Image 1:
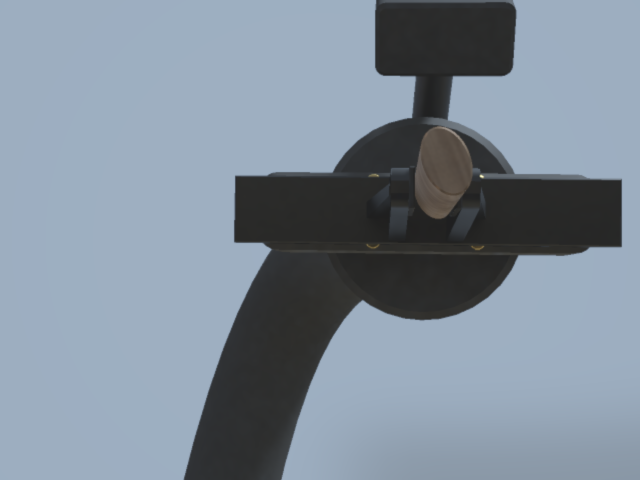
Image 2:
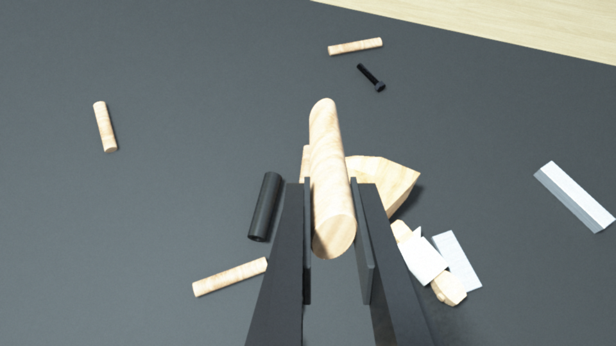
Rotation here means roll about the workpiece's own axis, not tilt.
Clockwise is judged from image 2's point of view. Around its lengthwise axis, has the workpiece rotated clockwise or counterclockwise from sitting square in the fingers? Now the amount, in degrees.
22.2° clockwise

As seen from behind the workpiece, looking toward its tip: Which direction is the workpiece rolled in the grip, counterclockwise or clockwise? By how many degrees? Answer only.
22.2° clockwise

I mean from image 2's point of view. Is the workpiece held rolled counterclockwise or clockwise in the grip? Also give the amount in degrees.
22.2° clockwise

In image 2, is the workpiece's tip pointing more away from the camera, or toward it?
away

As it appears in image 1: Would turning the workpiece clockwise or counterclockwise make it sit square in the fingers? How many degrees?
22.2° clockwise
